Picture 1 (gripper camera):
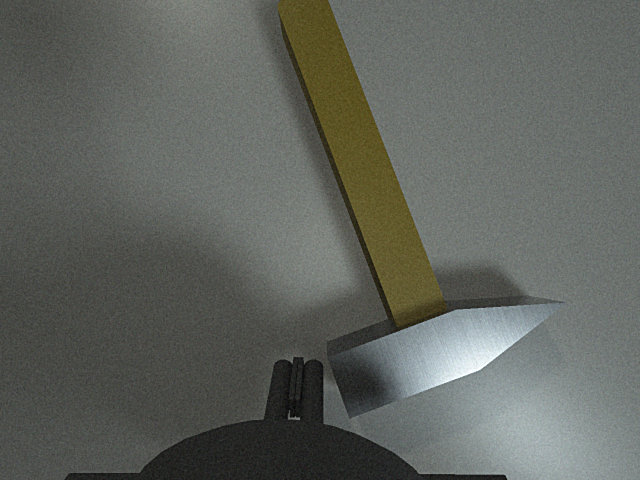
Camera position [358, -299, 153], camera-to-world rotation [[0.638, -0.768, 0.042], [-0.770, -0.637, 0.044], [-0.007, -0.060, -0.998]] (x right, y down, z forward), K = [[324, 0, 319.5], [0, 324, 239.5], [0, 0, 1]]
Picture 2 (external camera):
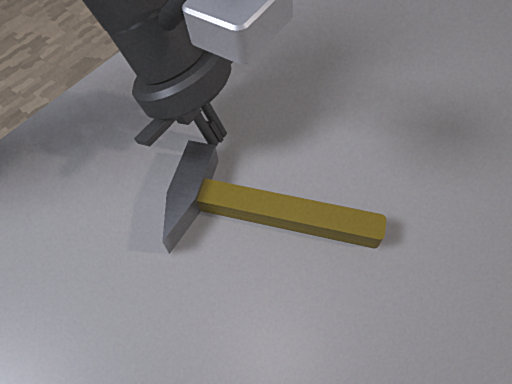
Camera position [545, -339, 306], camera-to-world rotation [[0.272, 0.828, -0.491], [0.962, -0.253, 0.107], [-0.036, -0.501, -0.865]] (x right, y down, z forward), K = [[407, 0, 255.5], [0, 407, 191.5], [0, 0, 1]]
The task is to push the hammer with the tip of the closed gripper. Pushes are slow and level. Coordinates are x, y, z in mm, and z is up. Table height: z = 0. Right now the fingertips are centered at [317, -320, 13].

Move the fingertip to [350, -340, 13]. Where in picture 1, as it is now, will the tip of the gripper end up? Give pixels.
[384, 337]

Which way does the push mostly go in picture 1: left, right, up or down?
right

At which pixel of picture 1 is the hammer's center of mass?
[414, 326]

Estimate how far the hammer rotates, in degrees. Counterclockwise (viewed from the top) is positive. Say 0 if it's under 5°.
0

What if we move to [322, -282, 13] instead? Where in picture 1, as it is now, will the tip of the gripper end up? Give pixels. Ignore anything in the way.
[236, 300]

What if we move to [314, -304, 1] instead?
[269, 341]

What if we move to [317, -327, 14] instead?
[312, 377]

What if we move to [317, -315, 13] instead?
[289, 357]
